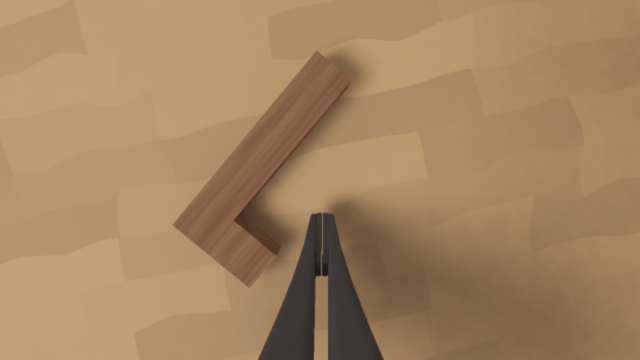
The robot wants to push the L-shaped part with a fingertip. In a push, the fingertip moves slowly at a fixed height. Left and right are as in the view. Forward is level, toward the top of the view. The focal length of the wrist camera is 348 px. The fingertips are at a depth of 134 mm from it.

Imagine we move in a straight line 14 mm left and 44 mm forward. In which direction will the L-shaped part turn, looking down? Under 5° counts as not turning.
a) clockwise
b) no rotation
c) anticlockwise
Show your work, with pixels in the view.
The push goes from (322, 219) to (284, 102).
In the view, it goes mostly up.
The center of mass is at (259, 173).
The push's line passes right of the center of mass.
Pushing up, right of the center of mass, turns it counterclockwise.
Answer: c
